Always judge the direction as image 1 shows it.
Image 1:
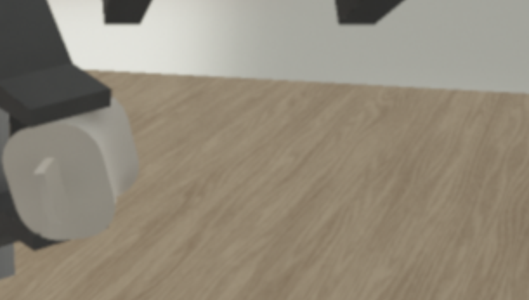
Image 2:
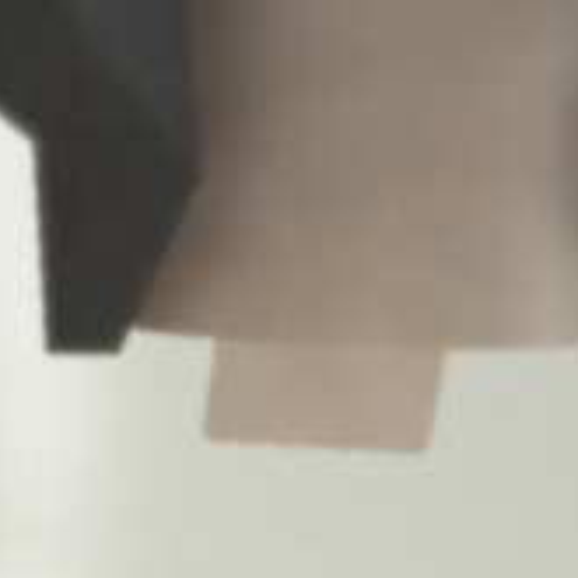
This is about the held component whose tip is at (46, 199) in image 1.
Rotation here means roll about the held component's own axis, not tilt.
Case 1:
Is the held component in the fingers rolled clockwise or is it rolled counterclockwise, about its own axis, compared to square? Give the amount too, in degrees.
Counterclockwise, 16 degrees
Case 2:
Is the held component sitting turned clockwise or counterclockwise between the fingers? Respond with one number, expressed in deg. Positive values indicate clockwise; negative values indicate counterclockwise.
-16
